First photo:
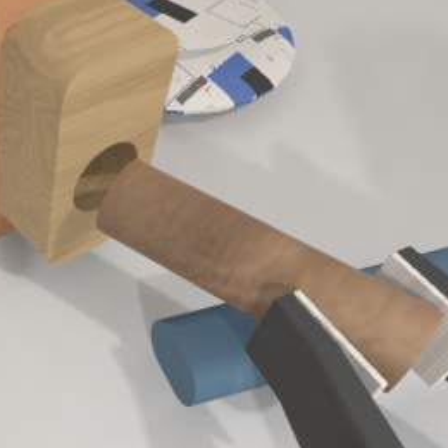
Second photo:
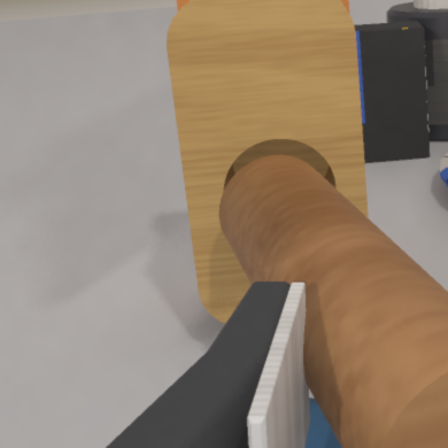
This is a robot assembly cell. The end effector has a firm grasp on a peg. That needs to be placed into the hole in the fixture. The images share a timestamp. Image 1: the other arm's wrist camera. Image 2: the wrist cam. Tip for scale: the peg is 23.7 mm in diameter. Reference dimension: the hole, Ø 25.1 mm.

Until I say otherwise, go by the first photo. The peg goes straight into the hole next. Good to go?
Not yet. Tilt the peg's tail end 12° toward the bottom of the picture and 10° nearer to the camera, pivoting on its leading end. Move the peg 1.3 mm toward the top of the picture. Then guide it straight in.
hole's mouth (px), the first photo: (105, 177)
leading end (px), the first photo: (119, 196)
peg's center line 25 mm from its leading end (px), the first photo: (193, 235)
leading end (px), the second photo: (274, 207)
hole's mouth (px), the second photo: (280, 192)
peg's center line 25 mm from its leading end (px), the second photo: (309, 251)
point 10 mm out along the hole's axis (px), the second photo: (280, 208)
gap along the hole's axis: 8.0 mm
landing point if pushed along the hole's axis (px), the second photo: (275, 194)
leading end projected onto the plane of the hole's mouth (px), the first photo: (102, 180)

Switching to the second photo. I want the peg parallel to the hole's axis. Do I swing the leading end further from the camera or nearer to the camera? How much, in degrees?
nearer, 2°
